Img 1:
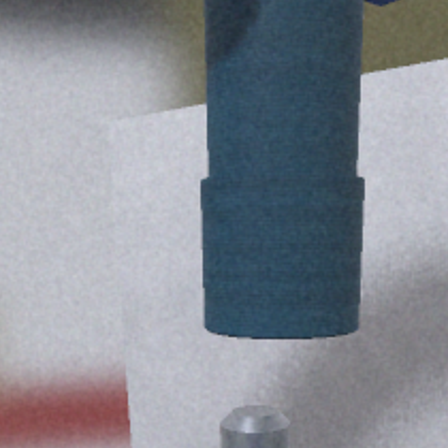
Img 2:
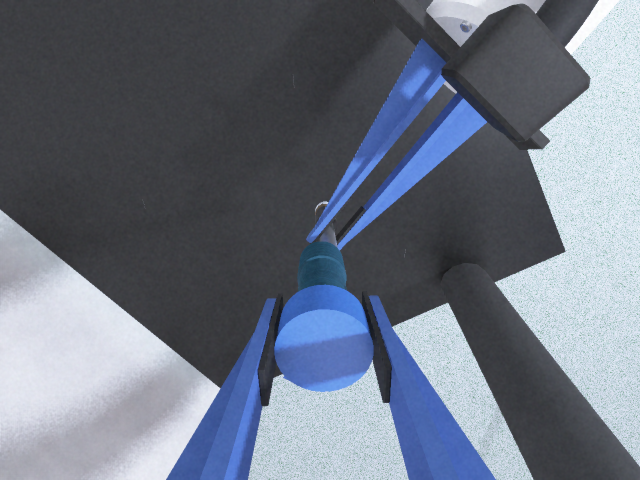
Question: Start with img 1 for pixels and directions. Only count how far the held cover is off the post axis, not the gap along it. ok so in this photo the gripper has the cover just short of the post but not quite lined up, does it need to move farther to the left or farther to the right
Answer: farther to the left
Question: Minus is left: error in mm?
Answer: 3 mm
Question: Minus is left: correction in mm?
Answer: -3 mm
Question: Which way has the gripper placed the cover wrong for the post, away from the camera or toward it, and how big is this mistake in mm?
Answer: Away from the camera, 2 mm.
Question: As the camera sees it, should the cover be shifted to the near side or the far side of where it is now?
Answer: the near side
